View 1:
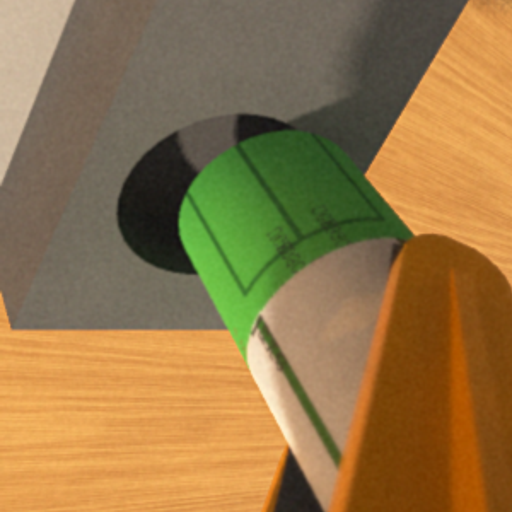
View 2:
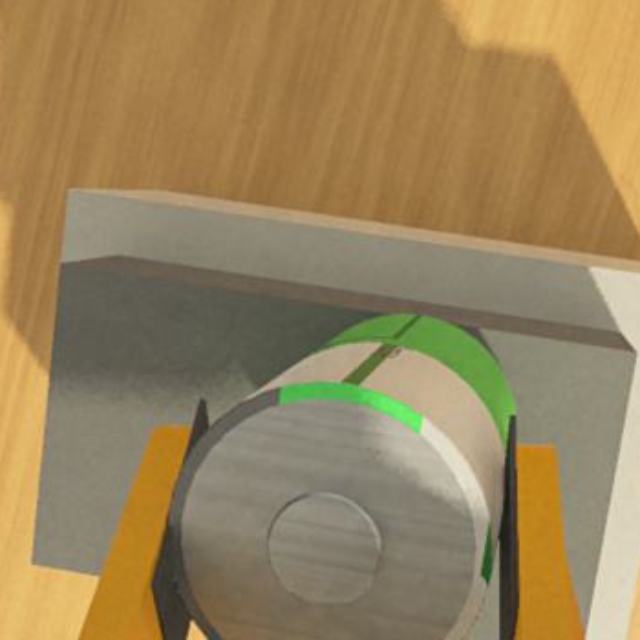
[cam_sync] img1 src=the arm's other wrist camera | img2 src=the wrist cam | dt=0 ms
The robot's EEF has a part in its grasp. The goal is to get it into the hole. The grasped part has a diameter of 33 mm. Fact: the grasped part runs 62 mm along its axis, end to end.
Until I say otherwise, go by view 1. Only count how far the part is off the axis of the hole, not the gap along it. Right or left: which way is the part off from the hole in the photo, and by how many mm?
Right, 6.0 mm
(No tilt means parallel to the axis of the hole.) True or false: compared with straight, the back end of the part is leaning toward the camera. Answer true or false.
true
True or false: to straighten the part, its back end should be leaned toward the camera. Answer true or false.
false
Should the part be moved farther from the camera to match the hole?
No
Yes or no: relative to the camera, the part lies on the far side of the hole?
Yes
